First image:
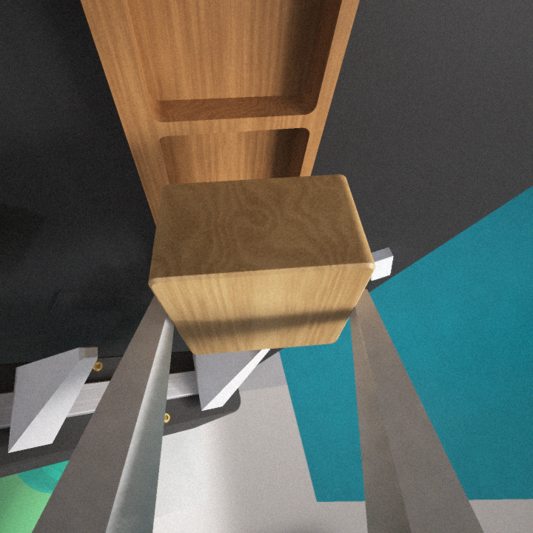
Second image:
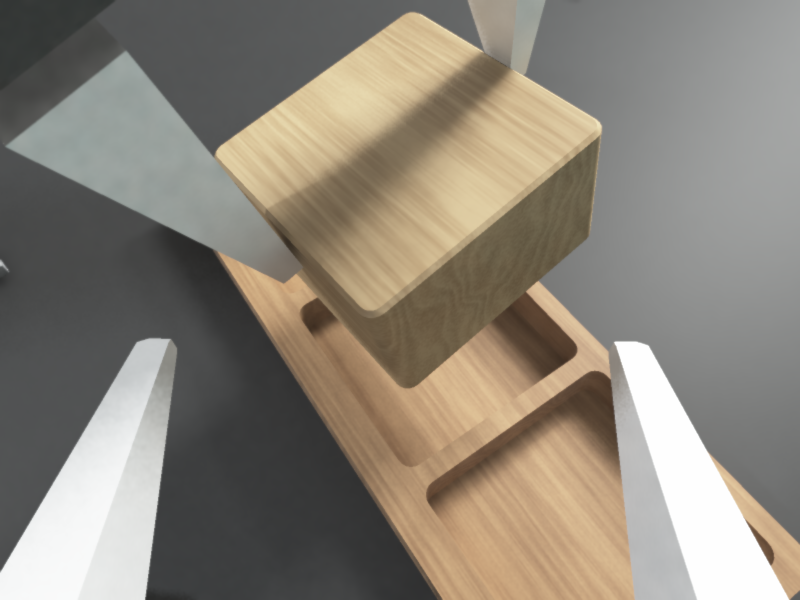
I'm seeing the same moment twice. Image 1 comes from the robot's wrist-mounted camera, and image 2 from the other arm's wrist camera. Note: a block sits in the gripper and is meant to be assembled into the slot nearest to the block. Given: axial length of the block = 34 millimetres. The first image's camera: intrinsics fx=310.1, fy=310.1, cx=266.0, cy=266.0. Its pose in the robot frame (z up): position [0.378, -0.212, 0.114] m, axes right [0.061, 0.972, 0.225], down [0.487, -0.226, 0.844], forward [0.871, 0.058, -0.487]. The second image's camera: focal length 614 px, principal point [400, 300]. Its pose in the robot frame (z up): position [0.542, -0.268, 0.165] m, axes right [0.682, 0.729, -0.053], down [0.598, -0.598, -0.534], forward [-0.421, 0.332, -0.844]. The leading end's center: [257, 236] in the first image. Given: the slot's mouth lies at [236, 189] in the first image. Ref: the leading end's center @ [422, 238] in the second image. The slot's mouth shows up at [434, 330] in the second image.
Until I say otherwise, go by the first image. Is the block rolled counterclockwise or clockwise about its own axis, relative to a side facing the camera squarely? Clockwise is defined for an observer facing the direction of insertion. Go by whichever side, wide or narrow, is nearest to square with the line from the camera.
clockwise
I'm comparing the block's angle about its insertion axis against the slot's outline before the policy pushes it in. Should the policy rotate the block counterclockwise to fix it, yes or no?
No.
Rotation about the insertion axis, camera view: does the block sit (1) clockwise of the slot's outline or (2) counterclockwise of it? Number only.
2
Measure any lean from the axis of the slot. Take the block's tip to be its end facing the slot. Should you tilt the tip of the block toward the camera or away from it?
toward
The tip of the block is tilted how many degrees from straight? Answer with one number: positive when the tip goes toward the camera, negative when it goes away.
-4°
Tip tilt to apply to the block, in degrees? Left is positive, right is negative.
+8°
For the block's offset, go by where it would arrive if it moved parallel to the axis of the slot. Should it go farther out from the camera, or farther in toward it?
Farther out from the camera, 6.7 mm.
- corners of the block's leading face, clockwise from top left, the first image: [162, 184], [344, 174], [319, 270], [197, 279]
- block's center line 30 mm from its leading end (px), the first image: [263, 309]
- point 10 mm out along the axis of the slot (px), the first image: [240, 206]
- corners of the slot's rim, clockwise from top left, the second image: [294, 310], [455, 218], [583, 351], [407, 472]
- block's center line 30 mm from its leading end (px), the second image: [397, 153]
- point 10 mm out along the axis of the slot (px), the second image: [433, 311]
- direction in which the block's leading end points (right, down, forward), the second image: [0.20, 0.49, 0.85]
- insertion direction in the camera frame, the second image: [0.05, 0.53, 0.84]
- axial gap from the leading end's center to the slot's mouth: 32.4 mm
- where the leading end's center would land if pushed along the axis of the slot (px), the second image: [425, 308]
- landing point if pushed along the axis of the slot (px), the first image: [241, 176]
